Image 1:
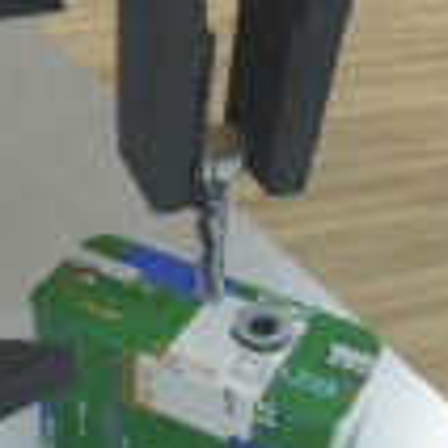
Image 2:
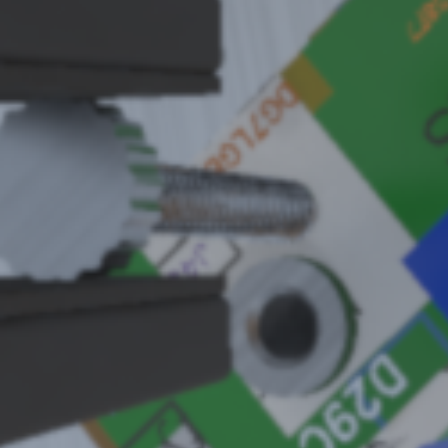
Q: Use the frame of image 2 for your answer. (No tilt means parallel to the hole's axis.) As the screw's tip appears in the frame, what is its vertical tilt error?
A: Tip tilted down
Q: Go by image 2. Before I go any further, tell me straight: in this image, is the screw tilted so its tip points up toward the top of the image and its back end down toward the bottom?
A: No
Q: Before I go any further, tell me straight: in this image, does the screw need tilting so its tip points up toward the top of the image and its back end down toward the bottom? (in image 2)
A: Yes
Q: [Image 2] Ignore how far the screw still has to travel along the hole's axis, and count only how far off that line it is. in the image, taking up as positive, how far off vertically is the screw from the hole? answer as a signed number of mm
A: +9 mm
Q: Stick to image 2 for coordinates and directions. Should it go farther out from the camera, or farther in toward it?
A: Farther out from the camera, 4 mm.
